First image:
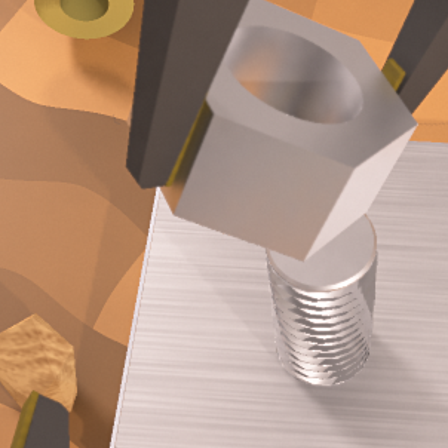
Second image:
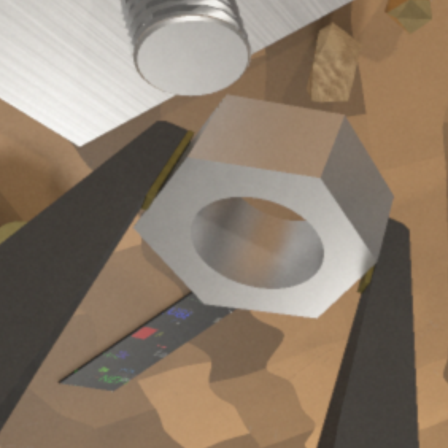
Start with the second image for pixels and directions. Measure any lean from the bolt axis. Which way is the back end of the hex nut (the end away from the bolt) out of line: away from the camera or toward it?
Toward it
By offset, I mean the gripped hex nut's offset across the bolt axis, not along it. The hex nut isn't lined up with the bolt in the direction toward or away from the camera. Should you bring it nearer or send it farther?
Nearer
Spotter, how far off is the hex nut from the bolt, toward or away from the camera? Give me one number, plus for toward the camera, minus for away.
-7.5 mm
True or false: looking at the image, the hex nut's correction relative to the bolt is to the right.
False
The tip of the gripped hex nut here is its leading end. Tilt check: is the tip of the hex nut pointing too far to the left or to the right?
right
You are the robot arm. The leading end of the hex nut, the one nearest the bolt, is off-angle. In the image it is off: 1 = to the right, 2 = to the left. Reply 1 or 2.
1
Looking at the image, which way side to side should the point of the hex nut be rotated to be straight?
Left
